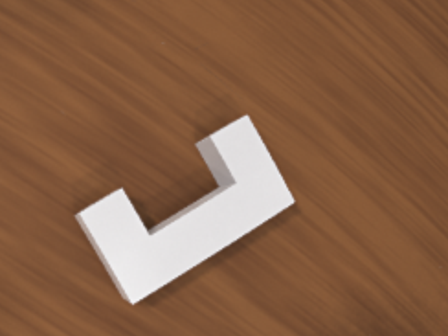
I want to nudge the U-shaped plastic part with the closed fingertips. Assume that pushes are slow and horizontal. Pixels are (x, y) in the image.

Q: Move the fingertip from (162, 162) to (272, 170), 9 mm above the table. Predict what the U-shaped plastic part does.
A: It slides, and turns clockwise by about 30° (seen from above).
